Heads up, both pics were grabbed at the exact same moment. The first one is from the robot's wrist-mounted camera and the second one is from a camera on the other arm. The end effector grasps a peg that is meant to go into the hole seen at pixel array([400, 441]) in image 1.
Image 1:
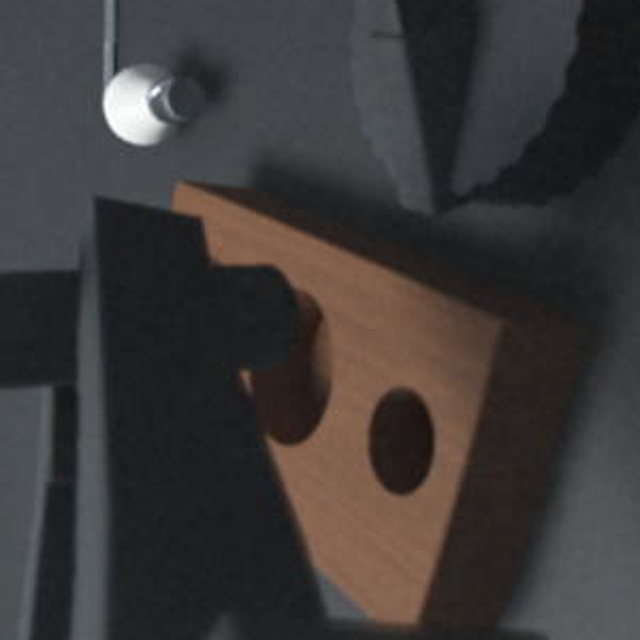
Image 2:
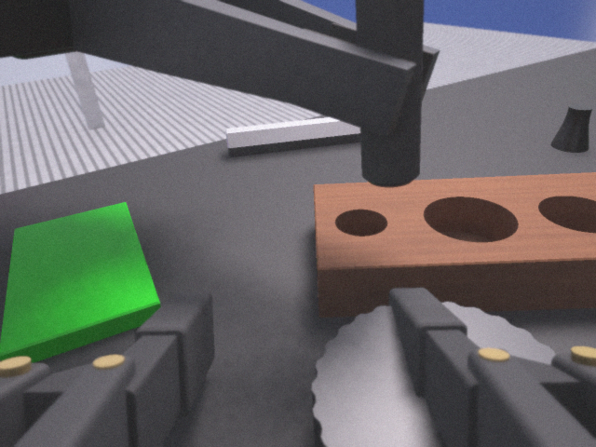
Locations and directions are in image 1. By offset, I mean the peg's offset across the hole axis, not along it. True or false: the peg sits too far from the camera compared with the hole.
False
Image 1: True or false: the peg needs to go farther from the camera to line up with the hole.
True
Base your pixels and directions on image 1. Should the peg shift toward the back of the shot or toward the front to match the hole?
Toward the back
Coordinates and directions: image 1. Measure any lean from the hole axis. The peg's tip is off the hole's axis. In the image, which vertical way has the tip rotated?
Up
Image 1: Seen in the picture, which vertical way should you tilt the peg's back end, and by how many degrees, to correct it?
Up, 6°
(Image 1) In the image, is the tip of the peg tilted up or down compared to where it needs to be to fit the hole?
up
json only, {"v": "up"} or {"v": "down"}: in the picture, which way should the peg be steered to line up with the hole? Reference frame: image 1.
{"v": "down"}
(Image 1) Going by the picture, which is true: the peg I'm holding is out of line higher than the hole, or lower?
higher
